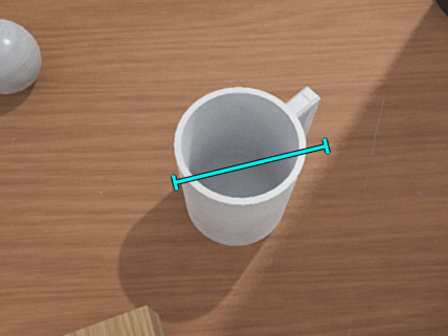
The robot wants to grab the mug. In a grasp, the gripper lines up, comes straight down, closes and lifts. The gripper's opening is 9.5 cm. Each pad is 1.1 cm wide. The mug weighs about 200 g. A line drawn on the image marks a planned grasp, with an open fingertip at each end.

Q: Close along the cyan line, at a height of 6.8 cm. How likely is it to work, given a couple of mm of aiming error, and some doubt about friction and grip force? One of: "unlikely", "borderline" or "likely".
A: likely
